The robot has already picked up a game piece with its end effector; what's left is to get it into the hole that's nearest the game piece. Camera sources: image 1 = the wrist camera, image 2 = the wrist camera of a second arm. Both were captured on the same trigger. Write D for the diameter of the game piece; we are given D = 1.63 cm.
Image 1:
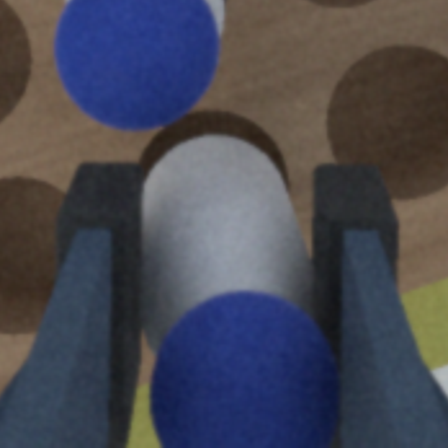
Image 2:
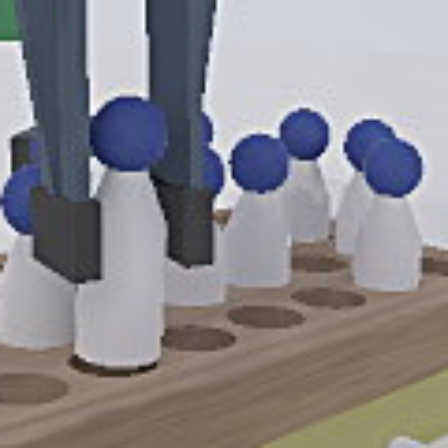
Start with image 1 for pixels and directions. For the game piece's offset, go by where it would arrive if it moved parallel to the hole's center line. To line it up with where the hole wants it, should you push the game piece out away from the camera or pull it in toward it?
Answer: Pull in

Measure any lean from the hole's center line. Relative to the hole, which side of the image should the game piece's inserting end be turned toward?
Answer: Right

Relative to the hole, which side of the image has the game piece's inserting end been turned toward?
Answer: Left

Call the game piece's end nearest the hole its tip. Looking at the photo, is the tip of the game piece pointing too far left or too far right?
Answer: It's pointing too far left.
